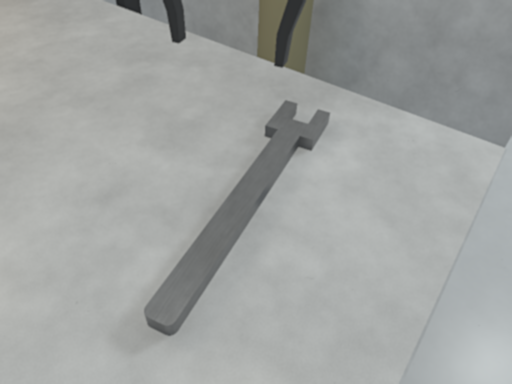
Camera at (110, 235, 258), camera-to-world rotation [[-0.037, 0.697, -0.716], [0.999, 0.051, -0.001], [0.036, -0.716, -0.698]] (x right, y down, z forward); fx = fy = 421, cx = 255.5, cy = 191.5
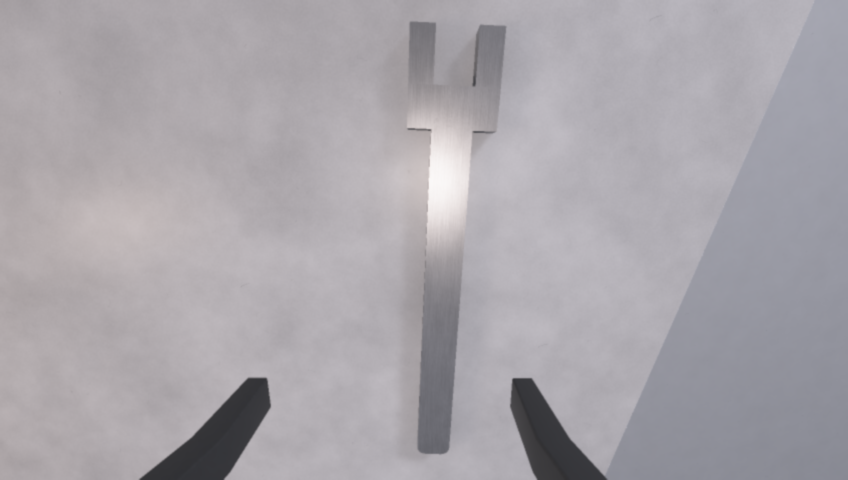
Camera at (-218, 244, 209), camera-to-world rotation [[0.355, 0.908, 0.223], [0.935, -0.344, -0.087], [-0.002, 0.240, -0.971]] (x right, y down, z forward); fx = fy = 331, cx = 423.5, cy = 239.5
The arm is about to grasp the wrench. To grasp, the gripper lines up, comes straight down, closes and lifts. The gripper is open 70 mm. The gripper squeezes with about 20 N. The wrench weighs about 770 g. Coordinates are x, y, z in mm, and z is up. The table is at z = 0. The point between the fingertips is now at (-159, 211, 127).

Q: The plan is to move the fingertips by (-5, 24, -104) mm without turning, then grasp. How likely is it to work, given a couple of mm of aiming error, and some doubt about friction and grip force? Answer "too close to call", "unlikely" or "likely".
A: unlikely

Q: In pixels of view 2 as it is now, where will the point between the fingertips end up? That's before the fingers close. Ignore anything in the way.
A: (442, 251)

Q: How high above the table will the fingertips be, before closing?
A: 23 mm

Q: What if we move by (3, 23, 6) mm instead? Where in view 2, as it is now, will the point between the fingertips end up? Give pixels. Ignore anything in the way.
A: (473, 392)

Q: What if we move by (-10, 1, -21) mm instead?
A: (388, 327)

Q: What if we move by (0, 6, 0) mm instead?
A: (408, 387)

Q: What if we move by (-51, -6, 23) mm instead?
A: (246, 267)
